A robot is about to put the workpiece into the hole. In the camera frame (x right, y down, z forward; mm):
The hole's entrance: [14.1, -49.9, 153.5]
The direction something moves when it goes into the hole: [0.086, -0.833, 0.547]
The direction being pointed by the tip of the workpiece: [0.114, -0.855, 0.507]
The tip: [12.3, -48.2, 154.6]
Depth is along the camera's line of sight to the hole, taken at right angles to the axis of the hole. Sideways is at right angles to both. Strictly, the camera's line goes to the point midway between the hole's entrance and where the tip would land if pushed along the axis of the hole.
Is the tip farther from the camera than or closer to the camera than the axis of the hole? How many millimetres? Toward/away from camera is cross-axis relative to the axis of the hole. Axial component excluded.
1.8 mm farther
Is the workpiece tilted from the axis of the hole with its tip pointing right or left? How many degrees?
2 deg right
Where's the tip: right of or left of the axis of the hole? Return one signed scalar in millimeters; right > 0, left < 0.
-1.8
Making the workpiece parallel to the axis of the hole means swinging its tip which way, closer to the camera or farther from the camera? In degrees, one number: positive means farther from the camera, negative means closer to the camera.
3
